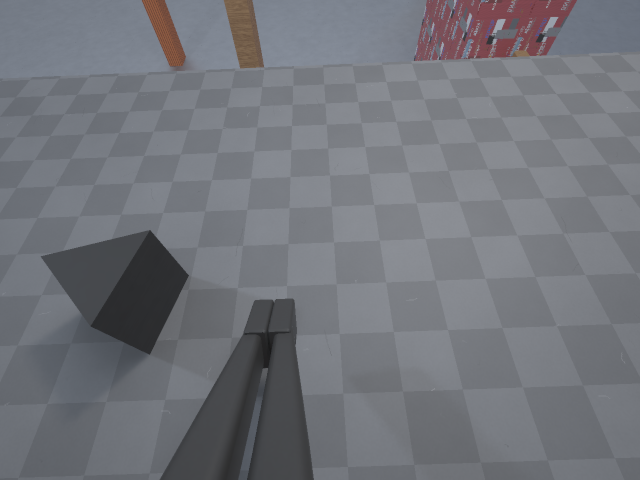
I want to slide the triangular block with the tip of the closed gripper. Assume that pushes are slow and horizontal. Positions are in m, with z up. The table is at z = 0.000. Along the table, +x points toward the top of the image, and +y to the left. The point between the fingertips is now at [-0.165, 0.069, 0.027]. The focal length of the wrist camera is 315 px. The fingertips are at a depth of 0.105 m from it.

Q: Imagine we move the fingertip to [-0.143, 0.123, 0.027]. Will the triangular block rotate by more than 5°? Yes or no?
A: Yes

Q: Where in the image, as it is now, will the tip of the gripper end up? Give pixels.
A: [137, 260]

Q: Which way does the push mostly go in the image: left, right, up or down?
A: left

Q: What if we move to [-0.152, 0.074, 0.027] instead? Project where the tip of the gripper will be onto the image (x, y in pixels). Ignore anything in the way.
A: [266, 280]

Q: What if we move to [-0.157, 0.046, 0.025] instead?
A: [345, 295]

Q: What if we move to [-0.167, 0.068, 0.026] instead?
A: [279, 322]
